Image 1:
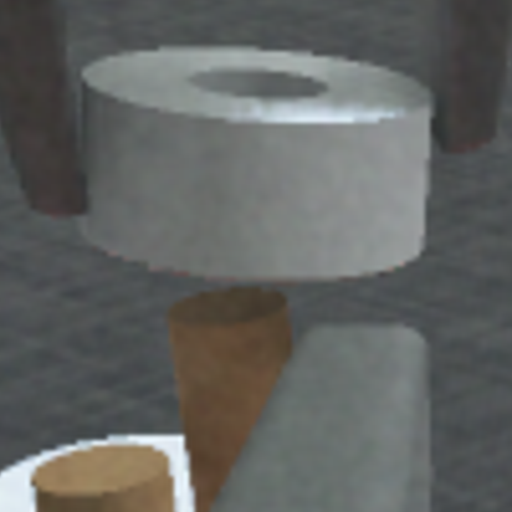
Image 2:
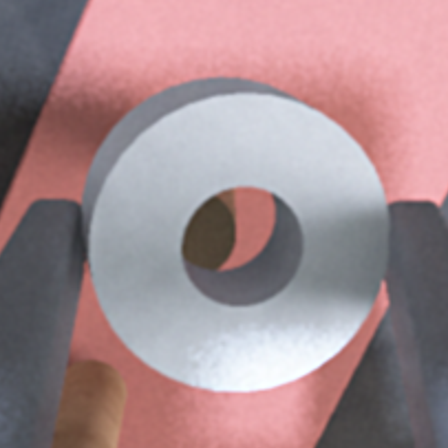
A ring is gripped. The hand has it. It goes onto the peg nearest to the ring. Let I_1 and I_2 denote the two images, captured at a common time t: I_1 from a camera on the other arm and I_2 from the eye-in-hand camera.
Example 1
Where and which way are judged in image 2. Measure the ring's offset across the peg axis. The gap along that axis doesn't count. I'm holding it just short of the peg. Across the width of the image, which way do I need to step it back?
To the left.
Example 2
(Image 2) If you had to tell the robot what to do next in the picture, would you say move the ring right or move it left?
I'd say move it left.
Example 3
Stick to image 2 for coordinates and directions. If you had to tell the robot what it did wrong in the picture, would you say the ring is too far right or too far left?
I'd say it's too far right.
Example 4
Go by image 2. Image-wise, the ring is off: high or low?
High
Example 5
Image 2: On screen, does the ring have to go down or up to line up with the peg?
Down
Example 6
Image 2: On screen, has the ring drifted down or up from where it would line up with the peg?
Up
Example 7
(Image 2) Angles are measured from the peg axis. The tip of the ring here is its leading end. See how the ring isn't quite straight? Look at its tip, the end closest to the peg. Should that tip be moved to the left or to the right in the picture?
Right
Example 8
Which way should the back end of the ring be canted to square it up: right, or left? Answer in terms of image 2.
It should be canted left.
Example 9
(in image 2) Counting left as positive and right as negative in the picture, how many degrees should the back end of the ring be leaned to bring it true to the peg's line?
9.7°
